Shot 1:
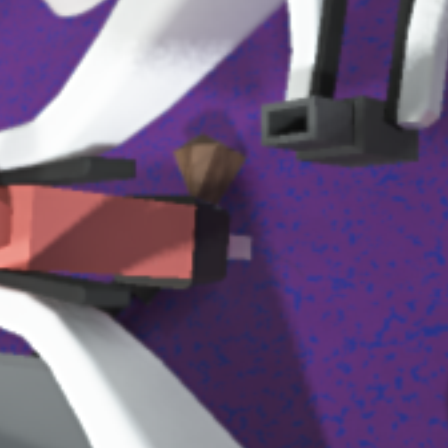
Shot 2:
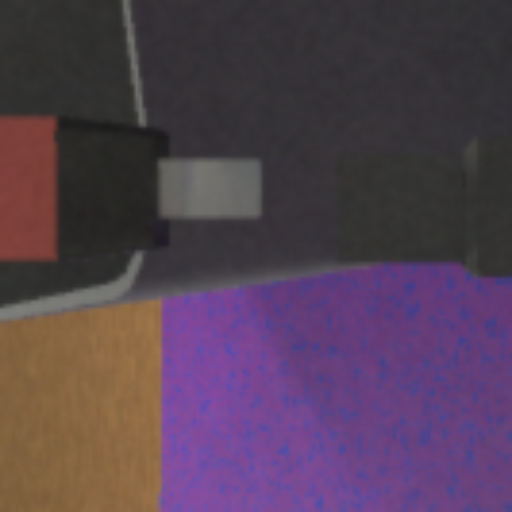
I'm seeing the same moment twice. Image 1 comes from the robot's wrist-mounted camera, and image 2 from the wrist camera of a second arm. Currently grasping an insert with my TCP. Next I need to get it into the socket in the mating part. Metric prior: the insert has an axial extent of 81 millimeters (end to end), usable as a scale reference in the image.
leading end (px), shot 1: (234, 247)
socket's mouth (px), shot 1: (287, 121)
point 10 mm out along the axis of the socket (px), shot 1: (254, 115)
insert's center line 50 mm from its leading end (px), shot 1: (18, 228)
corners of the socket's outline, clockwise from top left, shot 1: (268, 111), (307, 104), (307, 131), (268, 137)
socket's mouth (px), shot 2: (338, 211)
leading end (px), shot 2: (260, 188)
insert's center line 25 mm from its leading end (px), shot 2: (42, 189)
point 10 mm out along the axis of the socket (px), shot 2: (237, 212)
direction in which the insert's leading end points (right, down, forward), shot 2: [0.99, -0.01, 0.13]
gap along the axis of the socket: 10 mm
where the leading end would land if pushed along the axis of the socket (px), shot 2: (348, 187)
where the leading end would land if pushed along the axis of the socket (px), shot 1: (269, 248)
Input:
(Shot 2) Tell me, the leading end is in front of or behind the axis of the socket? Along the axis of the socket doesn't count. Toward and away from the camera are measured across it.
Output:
behind
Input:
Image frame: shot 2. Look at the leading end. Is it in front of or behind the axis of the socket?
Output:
behind
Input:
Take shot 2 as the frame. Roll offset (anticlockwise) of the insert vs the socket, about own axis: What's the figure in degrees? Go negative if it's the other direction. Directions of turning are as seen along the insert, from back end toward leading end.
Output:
-3.3
